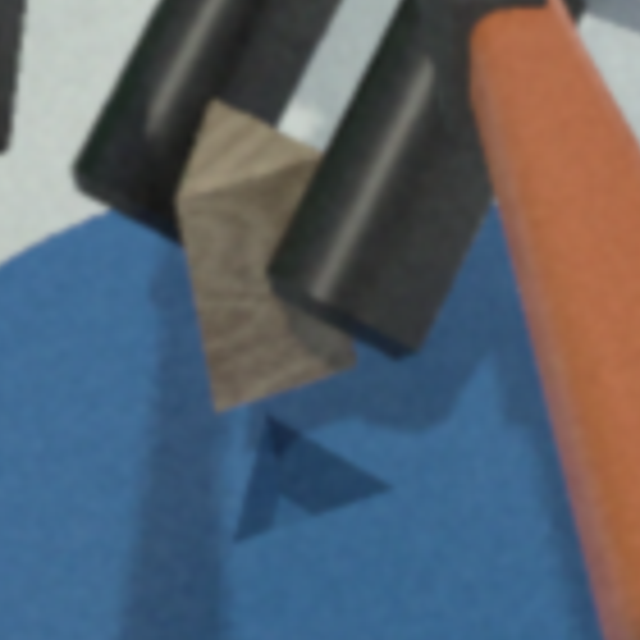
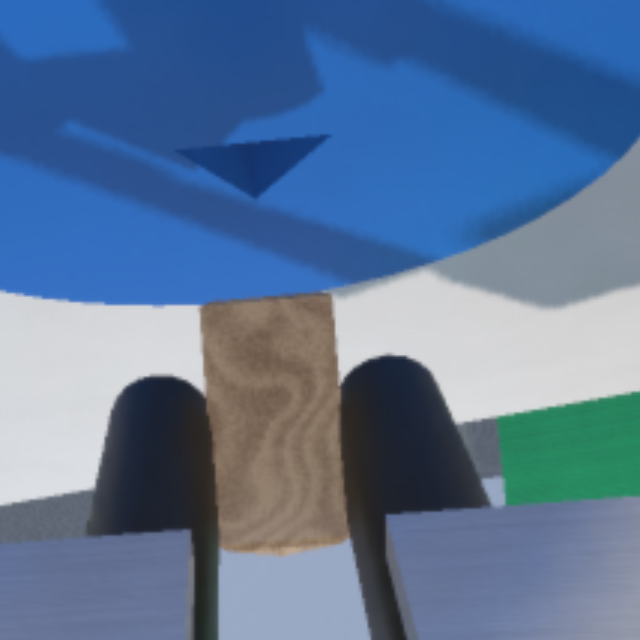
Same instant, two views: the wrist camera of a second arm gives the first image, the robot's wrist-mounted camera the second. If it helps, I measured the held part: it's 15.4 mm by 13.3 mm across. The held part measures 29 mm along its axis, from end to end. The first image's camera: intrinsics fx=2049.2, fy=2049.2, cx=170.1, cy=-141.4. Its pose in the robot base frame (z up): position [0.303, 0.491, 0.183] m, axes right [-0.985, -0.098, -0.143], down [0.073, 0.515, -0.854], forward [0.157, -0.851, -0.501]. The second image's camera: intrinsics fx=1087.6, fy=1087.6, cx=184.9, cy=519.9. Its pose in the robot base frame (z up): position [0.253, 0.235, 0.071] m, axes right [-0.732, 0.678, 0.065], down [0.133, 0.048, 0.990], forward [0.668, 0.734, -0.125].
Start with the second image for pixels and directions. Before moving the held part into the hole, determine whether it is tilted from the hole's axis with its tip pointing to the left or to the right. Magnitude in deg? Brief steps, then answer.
Tip at (265, 306)
20 mm back along its center line: (278, 470)
If it were straight, that would be at (278, 470)
The difference has a component of 0.0 px to the left
At about 8.54 px/mm, that's 0.0 / 8.54 = 0.0 mm
Its rear end leans asin(0.0 / 20) = 0° that way
=> 0 deg
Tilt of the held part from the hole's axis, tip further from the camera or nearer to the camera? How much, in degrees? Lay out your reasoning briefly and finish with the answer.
If it were straight, the held part would be seen about 72° from end-on
It's seen about 72° from end-on
Its rear end leans 72 - 72 = 0°
=> 0 deg
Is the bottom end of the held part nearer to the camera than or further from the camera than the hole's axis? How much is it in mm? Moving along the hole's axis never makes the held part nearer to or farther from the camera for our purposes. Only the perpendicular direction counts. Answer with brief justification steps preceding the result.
The second image: tip at (265, 306), hole at (253, 162)
The first image: tip at (273, 366), hole at (297, 480)
Let g be the gap along the axis, d the offset away from the second image's camera, and s the offset to the right in the second image
s ≈ 0.1 mm
In the second image it looks 16.5 mm out along the axis: 0.91 g + 0.42 d = 16.5
In the first image it looks 11.6 mm out along the axis: 0.68 g - 0.5 d - 0.54 s = 11.6
Solving: g = 17.7 mm, d = 0.8 mm
=> further, 0.8 mm
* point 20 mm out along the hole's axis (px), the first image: (276, 344)
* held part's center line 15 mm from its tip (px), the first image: (256, 257)
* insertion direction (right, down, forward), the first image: [0.14, 0.85, 0.50]
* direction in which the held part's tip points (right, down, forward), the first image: [0.14, 0.85, 0.50]
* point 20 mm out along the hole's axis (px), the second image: (266, 322)
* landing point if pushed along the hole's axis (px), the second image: (254, 165)
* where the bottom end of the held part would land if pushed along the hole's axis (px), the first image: (293, 486)
